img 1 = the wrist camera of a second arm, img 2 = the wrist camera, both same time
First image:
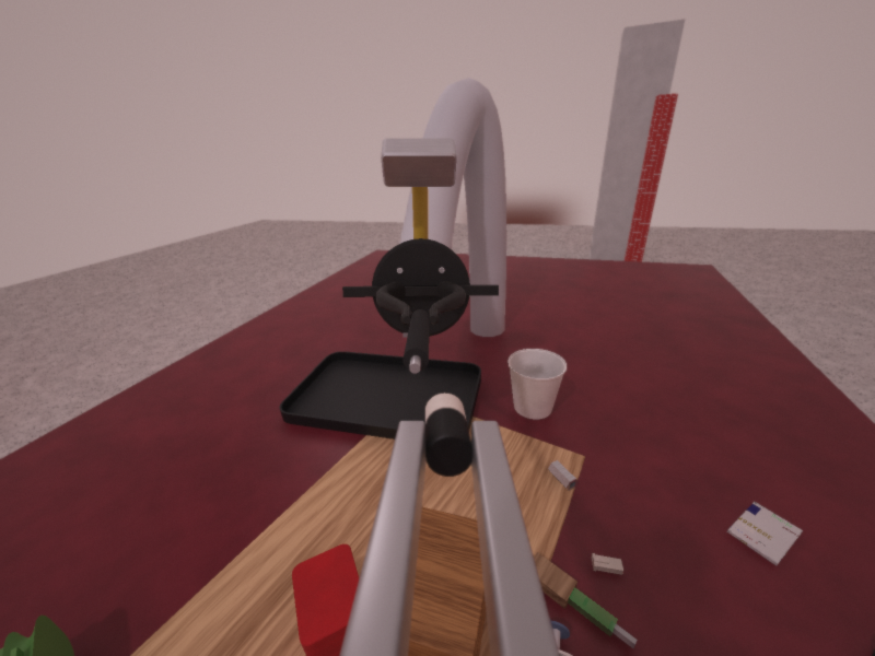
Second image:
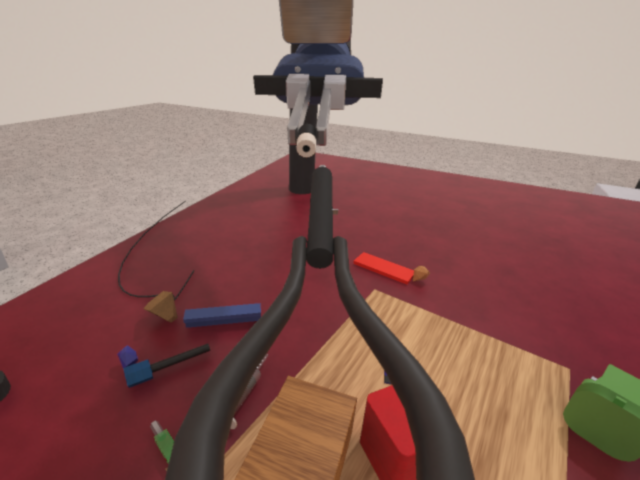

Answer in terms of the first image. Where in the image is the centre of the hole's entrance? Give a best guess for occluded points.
(444, 410)
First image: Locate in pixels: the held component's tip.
(414, 368)
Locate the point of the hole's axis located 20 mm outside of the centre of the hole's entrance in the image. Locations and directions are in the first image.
(441, 384)
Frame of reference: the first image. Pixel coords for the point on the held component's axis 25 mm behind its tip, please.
(417, 346)
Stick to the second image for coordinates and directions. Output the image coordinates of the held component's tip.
(322, 168)
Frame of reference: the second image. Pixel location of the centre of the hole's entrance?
(306, 148)
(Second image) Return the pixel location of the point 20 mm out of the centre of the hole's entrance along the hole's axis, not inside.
(305, 164)
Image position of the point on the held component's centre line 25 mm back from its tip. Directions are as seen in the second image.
(321, 192)
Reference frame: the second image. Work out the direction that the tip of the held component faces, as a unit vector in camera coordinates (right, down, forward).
[0.02, -0.62, 0.78]
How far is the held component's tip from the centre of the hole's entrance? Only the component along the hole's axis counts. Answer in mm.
29 mm
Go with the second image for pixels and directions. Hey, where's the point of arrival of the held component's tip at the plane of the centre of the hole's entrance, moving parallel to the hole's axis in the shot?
(322, 144)
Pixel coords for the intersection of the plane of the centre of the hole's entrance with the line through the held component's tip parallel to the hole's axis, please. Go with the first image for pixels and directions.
(412, 402)
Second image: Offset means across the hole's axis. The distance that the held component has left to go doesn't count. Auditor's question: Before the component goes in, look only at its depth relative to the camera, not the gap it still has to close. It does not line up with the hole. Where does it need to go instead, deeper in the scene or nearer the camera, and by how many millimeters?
Deeper in the scene, 3 mm
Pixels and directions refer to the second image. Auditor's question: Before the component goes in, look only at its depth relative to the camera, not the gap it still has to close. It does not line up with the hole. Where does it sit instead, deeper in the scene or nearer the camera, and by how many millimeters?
Nearer the camera, 3 mm
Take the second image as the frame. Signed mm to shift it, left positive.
10 mm
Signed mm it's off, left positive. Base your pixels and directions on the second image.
-10 mm
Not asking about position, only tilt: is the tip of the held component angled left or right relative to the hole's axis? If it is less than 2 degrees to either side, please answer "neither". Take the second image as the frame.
neither
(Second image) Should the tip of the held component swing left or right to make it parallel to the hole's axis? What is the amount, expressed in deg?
1 degree left
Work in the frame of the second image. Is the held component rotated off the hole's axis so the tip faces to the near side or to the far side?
far side
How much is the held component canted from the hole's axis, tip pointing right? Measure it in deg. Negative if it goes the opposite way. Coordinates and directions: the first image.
-1
